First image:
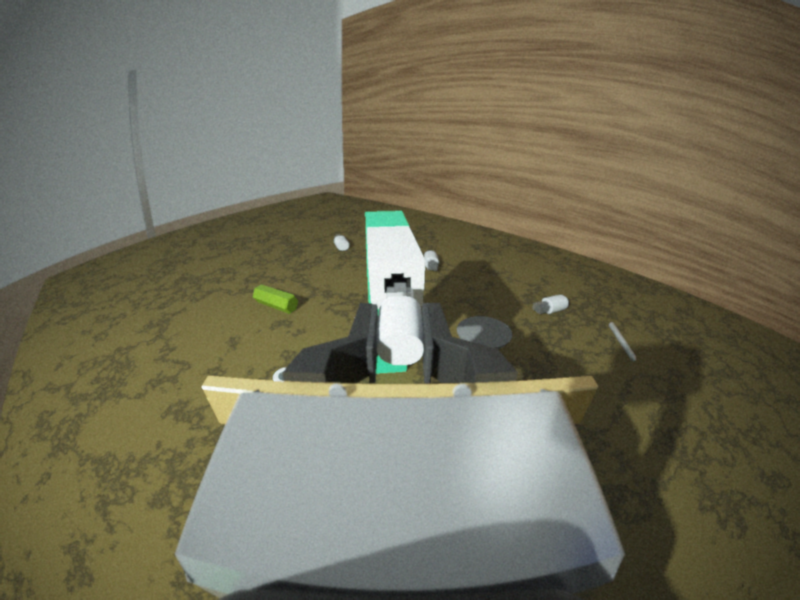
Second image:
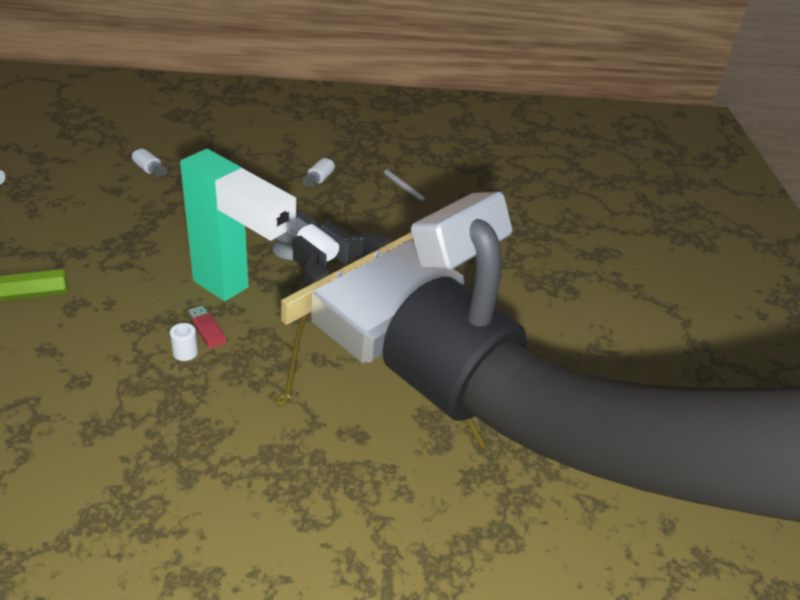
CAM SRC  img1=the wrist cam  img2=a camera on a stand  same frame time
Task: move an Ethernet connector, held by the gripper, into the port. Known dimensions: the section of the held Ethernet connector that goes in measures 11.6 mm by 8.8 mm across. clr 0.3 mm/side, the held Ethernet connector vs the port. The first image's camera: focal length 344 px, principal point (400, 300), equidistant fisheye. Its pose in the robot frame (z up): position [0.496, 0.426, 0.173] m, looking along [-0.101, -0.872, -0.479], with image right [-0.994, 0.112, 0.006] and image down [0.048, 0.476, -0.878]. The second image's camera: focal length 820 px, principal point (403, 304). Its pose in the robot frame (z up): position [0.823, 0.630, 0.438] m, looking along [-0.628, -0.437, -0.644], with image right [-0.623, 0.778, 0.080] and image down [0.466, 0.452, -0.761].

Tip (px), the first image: (399, 293)
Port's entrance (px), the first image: (397, 285)
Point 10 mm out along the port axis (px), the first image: (399, 294)
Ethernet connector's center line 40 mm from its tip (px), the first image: (400, 348)
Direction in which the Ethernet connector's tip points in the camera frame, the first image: [0.00, -0.50, 0.86]
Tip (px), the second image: (292, 224)
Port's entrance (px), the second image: (282, 219)
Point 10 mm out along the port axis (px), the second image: (293, 224)
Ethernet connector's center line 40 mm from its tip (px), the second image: (329, 251)
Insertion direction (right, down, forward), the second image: [-0.78, -0.45, 0.44]
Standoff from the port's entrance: 8.9 mm
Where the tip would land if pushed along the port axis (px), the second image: (283, 218)
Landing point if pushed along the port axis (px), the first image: (397, 284)
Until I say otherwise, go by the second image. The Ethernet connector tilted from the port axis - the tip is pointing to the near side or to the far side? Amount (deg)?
Far side, 3 degrees
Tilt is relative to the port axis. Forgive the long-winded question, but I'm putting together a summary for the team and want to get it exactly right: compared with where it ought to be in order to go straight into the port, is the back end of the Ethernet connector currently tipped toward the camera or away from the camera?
Toward
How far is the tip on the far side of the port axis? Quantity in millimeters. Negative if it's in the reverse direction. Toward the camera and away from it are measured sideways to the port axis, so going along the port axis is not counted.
0.1
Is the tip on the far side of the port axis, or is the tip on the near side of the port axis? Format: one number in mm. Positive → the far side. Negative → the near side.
0.1
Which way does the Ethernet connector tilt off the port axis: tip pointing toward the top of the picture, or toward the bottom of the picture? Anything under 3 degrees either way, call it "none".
Up
